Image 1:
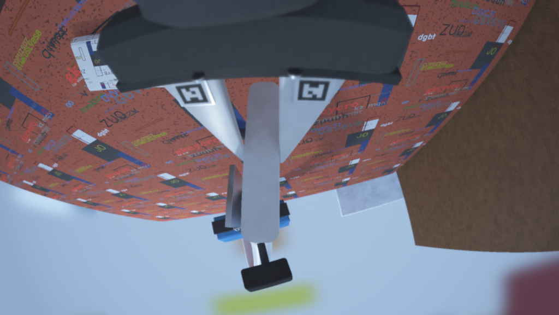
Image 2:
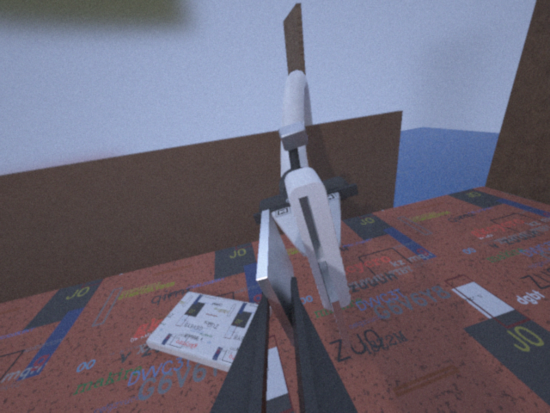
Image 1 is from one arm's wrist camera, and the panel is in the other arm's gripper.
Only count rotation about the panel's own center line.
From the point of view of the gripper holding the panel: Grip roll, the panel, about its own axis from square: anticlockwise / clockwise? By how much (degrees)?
anticlockwise, 18 degrees
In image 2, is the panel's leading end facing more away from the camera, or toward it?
away
